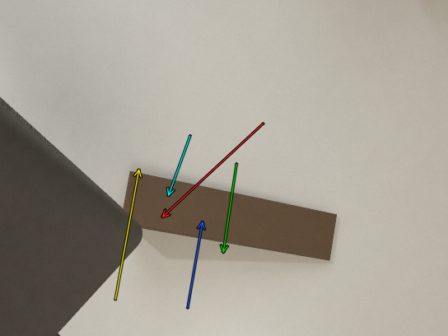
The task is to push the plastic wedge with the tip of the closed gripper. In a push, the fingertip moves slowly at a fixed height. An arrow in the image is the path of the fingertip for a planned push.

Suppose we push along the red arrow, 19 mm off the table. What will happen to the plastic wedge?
It slides, and turns counterclockwise by about 20° (seen from above).
